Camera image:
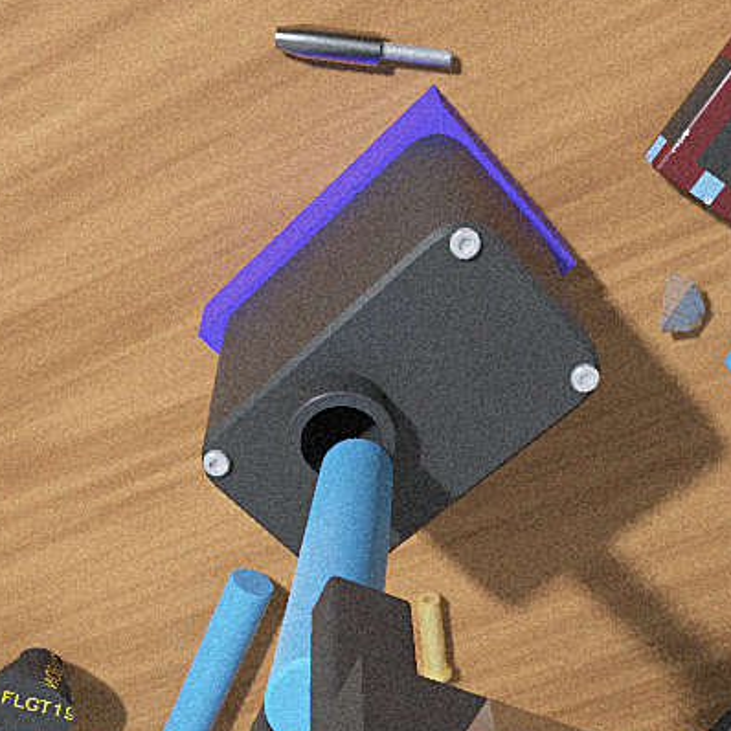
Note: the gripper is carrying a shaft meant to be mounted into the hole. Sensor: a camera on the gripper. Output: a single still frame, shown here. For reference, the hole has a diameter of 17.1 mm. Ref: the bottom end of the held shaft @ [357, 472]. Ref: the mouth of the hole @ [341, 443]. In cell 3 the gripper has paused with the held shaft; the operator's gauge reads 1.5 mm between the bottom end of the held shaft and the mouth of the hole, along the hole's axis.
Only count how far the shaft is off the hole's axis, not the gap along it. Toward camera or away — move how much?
6.1 mm toward the camera.
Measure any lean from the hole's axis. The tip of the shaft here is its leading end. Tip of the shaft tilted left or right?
Right
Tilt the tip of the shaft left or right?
Left
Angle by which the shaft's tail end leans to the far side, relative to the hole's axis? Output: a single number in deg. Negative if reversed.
-10.5
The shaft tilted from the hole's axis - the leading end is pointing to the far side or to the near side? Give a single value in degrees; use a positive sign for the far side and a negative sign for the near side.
+10.5
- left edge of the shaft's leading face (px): [324, 472]
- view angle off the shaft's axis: 19.0°
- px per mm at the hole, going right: 4.8
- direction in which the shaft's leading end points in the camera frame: [0.07, -0.41, 0.91]
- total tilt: 11.2°
